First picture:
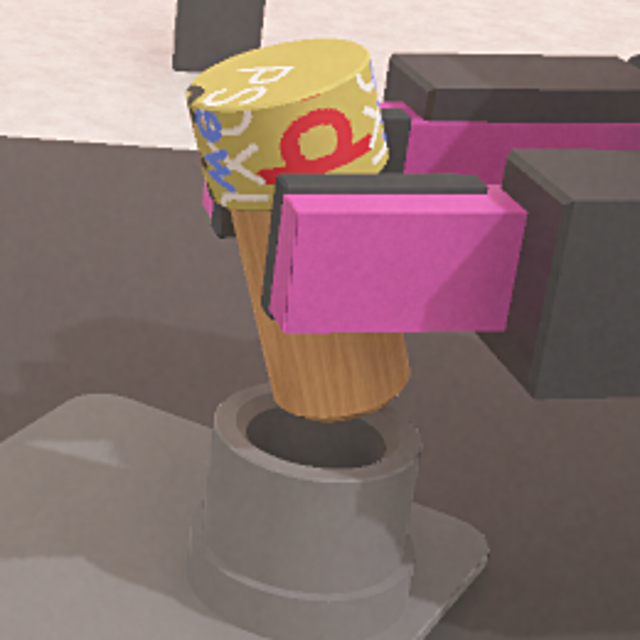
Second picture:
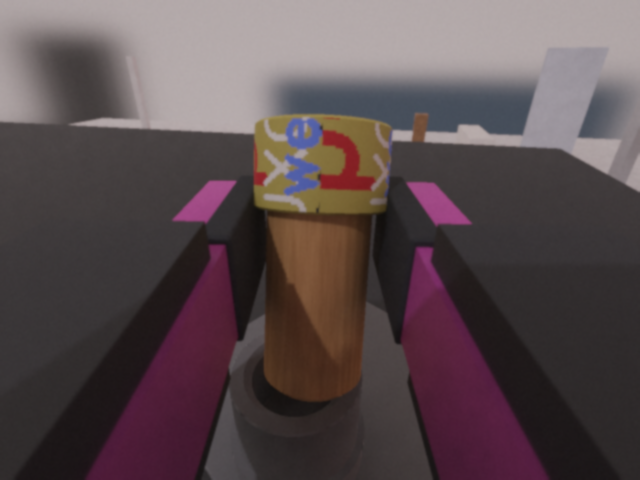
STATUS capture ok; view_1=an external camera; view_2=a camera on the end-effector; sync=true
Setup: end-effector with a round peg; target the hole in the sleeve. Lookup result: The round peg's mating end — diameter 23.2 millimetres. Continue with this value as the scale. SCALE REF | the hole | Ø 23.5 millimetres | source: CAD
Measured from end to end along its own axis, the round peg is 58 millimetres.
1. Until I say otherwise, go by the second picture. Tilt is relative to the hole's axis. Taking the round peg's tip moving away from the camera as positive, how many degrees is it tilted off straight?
-18°

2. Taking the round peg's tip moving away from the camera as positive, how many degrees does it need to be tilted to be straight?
18°

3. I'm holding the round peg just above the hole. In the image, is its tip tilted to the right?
No

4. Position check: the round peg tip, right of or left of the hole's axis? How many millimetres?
4 mm right

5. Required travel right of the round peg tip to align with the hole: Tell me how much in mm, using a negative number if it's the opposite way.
-4

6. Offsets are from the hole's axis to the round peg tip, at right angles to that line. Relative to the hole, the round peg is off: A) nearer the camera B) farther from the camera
A

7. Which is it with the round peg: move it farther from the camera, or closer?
Move it farther from the camera, 6 mm.
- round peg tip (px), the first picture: (342, 391)
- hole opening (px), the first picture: (317, 427)
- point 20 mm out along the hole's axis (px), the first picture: (332, 319)
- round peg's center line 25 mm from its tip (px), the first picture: (315, 260)
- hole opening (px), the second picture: (296, 370)
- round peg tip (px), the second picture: (312, 375)
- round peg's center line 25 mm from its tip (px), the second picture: (316, 276)
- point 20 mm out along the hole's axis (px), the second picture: (294, 310)
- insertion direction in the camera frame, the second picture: [0.00, 0.89, 0.46]
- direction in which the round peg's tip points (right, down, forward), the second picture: [-0.04, 0.98, 0.17]
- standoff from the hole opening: 4 mm
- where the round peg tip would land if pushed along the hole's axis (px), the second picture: (312, 388)
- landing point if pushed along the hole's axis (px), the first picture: (339, 414)

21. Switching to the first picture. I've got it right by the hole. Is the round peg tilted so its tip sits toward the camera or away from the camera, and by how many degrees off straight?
Tip away from the camera, 5°

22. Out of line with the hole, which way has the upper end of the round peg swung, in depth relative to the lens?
Toward the lens
